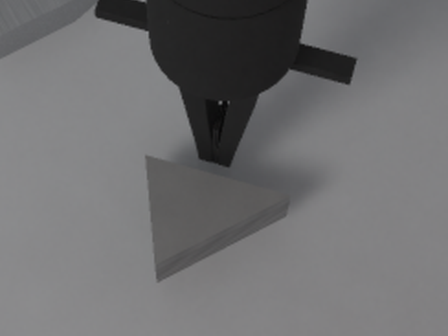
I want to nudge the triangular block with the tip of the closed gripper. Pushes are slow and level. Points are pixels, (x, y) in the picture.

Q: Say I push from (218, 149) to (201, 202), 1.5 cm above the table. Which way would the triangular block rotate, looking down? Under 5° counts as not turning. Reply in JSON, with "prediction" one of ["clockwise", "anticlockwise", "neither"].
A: {"prediction": "neither"}
